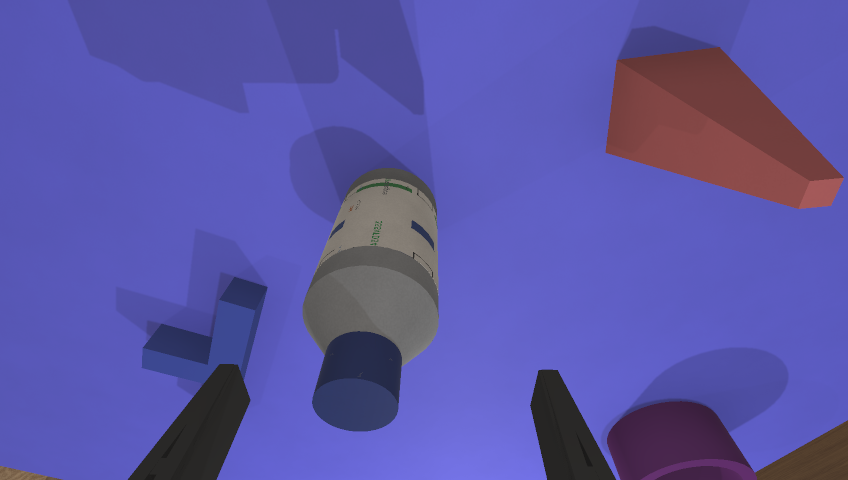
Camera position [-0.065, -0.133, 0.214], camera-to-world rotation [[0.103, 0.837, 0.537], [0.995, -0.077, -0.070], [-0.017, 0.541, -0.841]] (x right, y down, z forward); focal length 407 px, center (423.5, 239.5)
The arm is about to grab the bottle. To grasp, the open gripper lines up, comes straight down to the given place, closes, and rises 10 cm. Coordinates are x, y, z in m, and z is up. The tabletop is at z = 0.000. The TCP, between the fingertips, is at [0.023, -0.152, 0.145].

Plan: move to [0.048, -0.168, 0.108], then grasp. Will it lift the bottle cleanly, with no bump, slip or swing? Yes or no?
Yes
